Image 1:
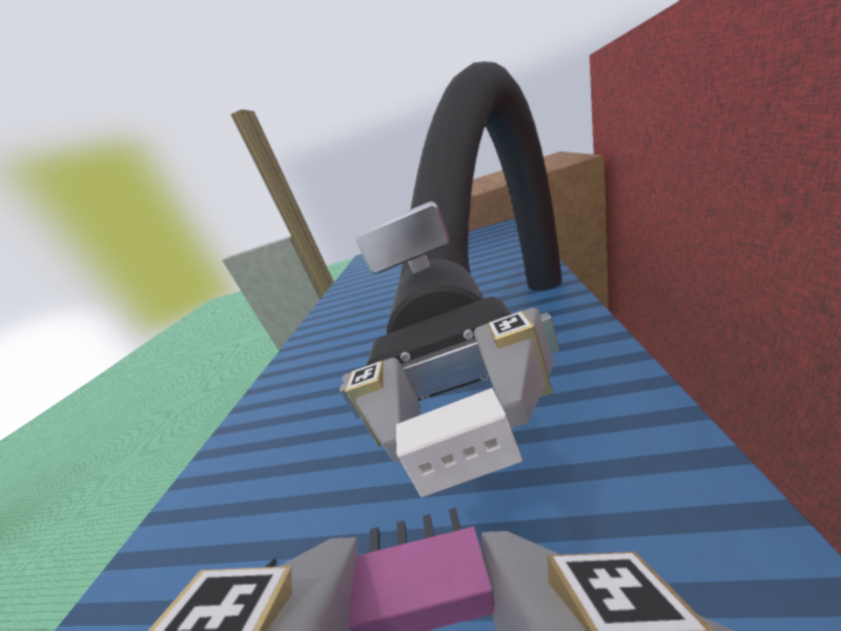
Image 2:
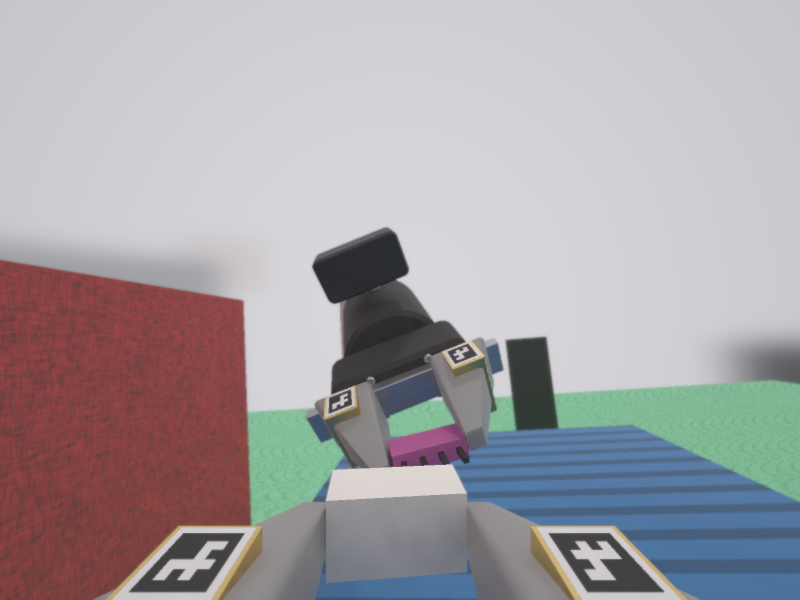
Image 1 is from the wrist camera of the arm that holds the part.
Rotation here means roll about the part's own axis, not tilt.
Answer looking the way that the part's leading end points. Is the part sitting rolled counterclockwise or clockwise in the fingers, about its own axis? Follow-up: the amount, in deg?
10 degrees counterclockwise
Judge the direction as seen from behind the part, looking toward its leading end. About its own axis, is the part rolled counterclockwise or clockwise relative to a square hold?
counterclockwise
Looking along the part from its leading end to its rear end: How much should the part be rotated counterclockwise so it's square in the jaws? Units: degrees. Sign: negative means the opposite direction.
10
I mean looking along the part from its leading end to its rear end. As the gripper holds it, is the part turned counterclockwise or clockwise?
clockwise
